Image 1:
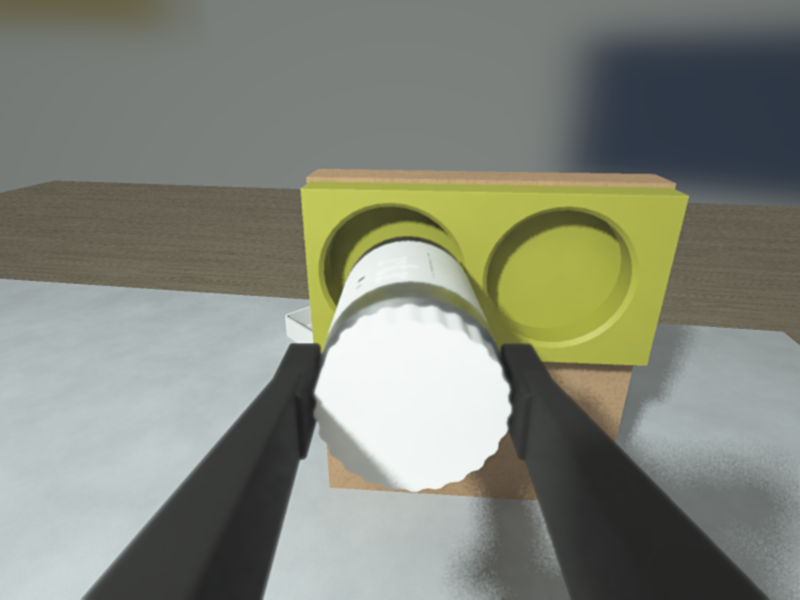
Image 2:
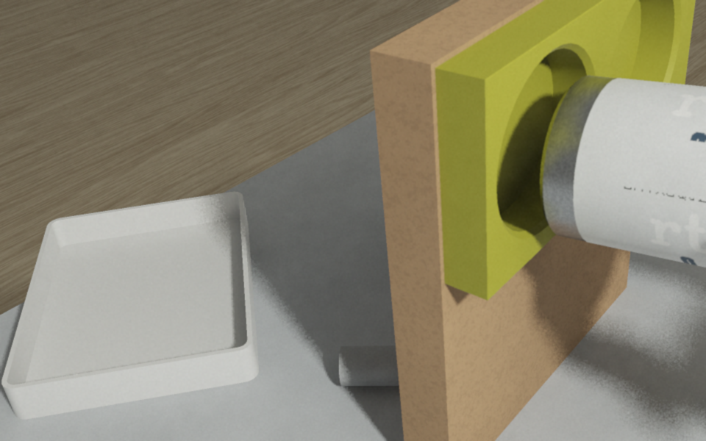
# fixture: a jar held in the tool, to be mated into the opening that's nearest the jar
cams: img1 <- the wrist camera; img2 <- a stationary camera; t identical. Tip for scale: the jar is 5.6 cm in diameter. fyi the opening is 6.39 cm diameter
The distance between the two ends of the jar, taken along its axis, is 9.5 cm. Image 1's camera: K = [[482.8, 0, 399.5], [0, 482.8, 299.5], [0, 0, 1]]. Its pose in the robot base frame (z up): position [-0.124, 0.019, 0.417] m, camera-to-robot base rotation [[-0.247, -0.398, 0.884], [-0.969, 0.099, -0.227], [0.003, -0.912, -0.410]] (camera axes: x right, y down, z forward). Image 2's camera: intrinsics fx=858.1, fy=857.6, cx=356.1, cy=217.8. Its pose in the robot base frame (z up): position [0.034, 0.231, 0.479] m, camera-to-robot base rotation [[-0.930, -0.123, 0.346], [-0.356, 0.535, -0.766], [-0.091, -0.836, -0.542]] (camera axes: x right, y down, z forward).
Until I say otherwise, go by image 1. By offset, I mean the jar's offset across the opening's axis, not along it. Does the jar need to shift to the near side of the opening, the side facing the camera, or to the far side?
near

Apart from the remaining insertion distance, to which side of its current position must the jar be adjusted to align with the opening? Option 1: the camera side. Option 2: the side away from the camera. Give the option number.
1

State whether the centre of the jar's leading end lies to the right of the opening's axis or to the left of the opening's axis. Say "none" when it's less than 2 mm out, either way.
Right

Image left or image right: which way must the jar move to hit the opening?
Image left

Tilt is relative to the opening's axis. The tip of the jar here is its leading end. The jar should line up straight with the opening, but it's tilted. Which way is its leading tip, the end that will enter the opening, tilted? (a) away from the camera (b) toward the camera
a

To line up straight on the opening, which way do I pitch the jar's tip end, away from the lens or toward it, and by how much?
Toward the lens, 5°

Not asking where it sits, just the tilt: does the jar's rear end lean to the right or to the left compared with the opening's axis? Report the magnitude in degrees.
4° right

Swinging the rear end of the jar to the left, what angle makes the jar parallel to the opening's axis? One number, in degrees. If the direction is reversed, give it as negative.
4

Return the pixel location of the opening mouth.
(391, 276)

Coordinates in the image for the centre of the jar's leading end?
(407, 295)

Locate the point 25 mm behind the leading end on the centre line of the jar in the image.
(408, 316)

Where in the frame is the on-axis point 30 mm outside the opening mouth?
(384, 303)

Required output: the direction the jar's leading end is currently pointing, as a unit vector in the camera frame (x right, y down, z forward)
[0.00, -0.34, 0.94]

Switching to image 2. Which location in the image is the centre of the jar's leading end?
(572, 156)

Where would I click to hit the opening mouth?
(549, 143)

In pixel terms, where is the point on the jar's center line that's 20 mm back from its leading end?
(629, 165)

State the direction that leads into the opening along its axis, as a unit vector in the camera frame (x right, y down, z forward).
[-0.77, -0.29, 0.57]

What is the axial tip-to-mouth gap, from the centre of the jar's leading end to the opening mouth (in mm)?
4.8

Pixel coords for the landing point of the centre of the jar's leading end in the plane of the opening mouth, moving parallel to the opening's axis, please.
(560, 152)

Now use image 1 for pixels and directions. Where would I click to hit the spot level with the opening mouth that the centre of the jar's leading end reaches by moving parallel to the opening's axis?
(407, 291)
